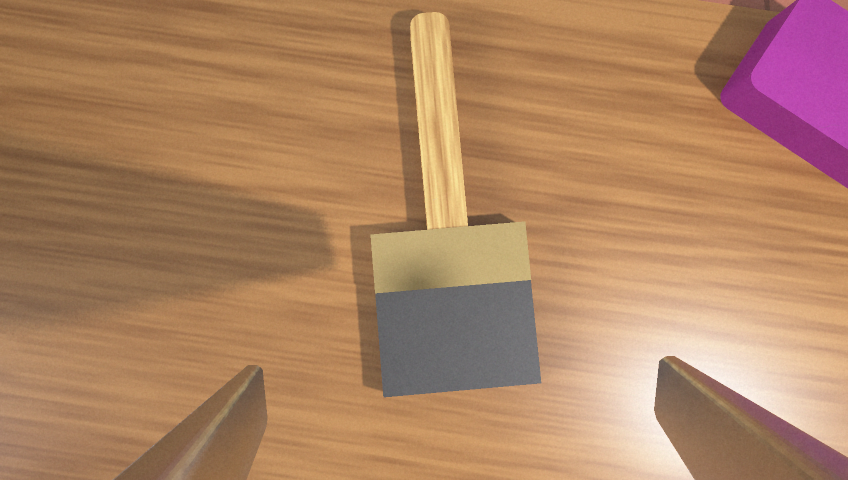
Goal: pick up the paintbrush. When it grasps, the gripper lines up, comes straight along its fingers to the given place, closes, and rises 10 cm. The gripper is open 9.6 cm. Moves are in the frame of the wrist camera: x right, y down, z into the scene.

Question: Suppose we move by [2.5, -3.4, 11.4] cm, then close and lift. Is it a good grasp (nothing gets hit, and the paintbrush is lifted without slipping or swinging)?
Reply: No.
